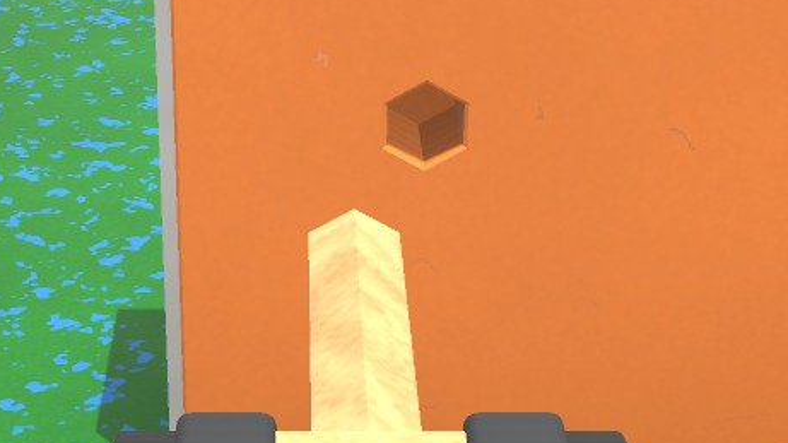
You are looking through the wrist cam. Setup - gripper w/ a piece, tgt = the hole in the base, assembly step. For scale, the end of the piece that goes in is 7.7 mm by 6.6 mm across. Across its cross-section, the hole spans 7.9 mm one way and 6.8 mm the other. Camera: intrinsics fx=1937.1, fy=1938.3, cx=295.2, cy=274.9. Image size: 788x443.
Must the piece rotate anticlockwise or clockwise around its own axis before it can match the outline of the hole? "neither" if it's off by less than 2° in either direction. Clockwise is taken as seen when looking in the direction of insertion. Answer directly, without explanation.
neither
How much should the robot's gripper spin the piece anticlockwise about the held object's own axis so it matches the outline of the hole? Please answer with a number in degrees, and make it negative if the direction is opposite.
0
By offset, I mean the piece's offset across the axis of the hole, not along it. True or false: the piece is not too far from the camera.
True
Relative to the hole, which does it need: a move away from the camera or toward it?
away
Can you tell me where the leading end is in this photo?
[353, 256]
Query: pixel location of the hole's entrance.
[425, 125]
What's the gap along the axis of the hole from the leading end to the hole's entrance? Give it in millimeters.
31.9 mm
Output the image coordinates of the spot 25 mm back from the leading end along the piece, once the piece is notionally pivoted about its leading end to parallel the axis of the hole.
[364, 432]
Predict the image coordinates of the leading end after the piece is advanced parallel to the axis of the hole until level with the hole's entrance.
[343, 98]
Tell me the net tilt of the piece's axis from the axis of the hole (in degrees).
0°
